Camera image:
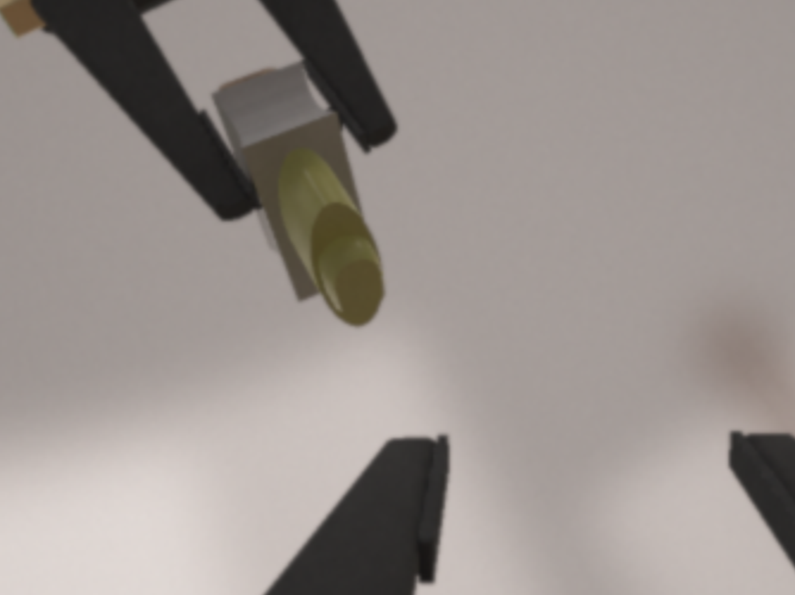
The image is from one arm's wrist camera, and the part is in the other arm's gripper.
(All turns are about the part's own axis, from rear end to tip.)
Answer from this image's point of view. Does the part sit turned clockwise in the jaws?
yes
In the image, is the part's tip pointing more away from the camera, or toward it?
toward
